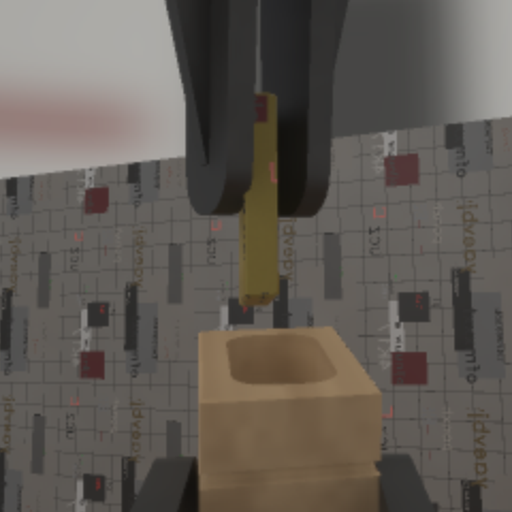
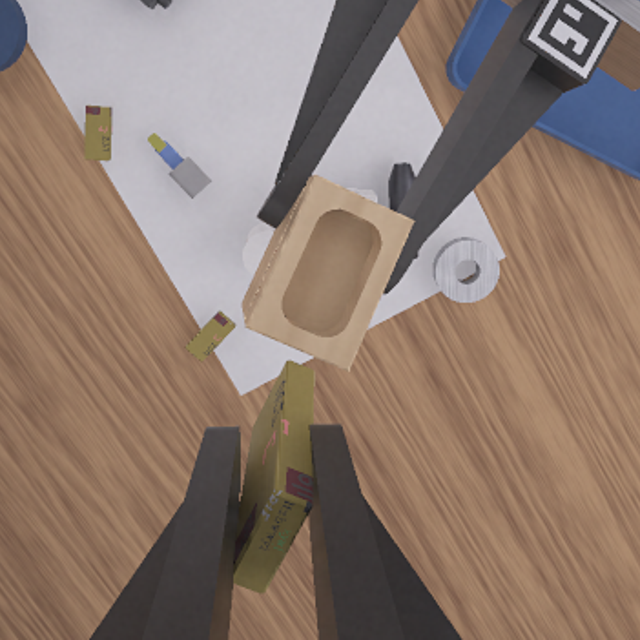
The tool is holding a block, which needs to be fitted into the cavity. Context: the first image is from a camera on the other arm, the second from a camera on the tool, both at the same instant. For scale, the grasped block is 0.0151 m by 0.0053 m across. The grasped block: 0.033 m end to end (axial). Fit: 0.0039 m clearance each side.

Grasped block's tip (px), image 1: (258, 302)
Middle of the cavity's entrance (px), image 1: (278, 356)
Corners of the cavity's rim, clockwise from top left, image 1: (224, 336), (313, 333), (343, 381), (232, 387)
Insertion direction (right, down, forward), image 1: [-0.01, 1.00, 0.07]
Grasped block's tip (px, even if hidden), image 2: (283, 398)
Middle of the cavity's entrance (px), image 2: (332, 273)
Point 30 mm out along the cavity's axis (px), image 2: (368, 290)
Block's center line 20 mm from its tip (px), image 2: (275, 474)
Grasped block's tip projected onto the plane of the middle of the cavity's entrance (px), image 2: (282, 395)
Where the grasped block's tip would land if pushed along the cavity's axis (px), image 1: (258, 315)
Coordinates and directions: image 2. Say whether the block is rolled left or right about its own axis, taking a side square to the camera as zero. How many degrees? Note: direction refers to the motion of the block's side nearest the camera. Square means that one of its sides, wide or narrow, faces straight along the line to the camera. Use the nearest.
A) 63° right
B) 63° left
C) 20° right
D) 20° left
C
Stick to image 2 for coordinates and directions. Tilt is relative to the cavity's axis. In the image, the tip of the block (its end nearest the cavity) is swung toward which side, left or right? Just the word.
right
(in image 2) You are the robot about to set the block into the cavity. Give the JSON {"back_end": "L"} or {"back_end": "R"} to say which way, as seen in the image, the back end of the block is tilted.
{"back_end": "L"}
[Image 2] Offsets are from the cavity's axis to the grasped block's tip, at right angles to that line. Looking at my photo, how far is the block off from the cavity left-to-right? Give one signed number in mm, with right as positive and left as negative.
-9.1 mm
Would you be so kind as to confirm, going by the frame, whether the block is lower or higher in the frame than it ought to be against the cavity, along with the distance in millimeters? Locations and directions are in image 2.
Lower, 21.7 mm
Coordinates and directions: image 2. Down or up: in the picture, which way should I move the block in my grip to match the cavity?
up
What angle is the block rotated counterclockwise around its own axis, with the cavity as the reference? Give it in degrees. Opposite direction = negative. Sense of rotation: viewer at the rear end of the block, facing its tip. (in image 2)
0
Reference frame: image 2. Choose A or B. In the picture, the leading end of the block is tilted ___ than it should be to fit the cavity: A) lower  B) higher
B
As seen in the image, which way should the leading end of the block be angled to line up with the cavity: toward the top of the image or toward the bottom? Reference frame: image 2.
bottom
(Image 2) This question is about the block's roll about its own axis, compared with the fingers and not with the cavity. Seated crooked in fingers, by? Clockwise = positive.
+24°
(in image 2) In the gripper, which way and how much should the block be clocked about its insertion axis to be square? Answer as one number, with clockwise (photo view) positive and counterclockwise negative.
-24°
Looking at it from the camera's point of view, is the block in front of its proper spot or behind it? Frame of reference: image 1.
behind
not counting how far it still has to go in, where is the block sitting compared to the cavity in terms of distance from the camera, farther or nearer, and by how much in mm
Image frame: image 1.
farther, 23.3 mm
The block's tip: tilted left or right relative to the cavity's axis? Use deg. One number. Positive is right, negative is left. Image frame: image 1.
1
